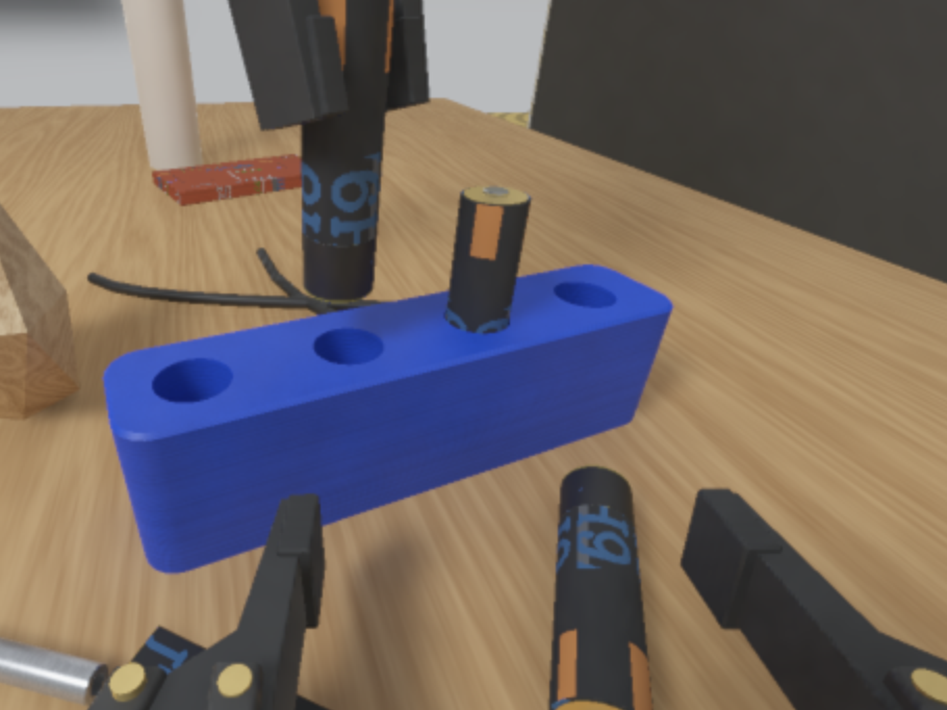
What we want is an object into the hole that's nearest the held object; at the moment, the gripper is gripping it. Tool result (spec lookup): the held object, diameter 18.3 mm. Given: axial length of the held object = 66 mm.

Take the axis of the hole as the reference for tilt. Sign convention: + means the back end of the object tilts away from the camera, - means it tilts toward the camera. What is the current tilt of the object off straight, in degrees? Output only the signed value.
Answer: -4
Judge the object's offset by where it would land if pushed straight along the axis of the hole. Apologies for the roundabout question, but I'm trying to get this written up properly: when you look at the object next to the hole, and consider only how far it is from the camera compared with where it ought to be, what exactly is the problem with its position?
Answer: It's too far from the camera
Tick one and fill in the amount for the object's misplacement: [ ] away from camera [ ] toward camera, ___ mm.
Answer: Away from camera, 3 mm
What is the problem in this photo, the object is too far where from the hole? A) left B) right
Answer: A
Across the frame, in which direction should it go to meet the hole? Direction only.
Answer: right
